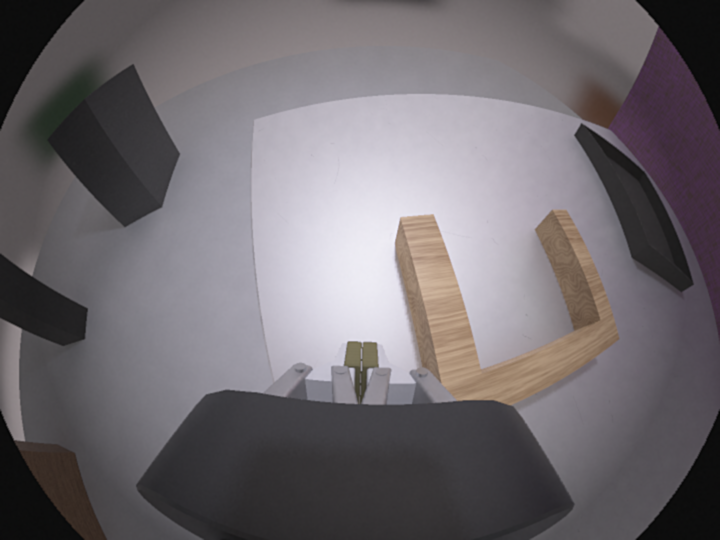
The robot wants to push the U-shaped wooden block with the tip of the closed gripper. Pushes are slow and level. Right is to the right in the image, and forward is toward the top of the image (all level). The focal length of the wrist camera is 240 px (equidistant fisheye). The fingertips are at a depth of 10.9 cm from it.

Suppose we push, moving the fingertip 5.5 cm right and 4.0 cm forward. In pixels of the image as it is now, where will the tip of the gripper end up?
(459, 285)

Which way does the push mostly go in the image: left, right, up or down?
right

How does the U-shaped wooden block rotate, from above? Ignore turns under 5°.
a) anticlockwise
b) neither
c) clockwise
c
